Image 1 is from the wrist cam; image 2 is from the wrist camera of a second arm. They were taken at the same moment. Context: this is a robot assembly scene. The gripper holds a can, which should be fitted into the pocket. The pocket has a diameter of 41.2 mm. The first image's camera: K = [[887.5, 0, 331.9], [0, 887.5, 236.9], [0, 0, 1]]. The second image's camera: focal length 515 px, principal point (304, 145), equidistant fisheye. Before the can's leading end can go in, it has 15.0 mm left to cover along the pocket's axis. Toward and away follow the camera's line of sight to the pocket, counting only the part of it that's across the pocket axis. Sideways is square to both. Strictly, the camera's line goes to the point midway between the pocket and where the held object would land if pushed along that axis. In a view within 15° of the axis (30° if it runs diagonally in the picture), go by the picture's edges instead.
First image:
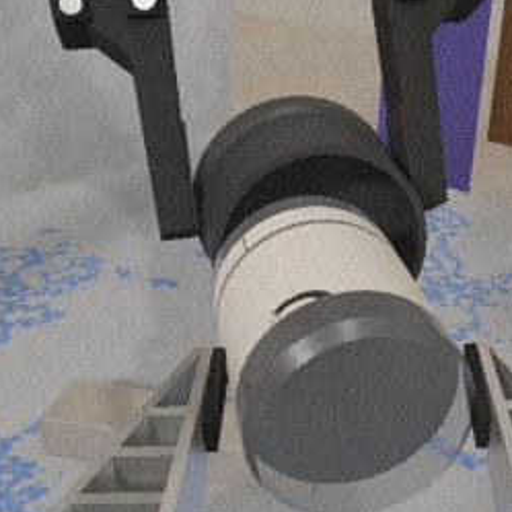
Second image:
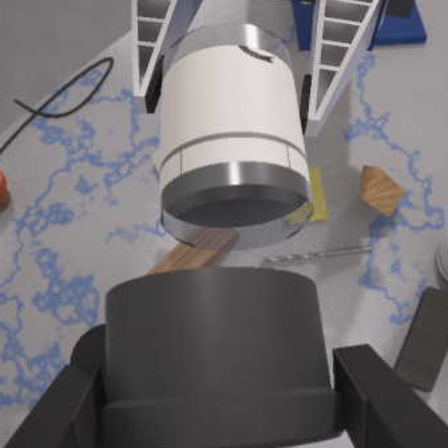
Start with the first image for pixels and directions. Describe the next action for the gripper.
Move the can 6 mm right and 5 mm to the far side. Then slide it straight in.
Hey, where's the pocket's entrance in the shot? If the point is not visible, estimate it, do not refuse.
(322, 250)
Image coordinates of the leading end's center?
(301, 277)
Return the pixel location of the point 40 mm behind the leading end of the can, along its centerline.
(353, 401)
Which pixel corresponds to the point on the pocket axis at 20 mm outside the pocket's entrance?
(344, 296)
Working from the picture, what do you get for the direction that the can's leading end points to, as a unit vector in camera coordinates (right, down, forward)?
[-0.22, -0.41, 0.88]
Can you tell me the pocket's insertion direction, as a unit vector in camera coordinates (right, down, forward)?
[-0.22, -0.41, 0.89]
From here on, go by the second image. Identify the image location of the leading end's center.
(238, 227)
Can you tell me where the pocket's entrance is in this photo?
(211, 299)
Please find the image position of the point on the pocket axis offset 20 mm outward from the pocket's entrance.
(205, 213)
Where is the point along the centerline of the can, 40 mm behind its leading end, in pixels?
(227, 82)
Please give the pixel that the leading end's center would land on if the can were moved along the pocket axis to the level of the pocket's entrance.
(244, 294)
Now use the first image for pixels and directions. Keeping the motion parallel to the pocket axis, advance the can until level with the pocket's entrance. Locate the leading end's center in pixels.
(287, 243)
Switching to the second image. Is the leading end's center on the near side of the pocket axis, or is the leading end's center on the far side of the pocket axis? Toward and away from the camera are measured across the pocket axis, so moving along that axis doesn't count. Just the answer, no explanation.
near side
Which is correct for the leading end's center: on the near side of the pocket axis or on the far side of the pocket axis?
near side
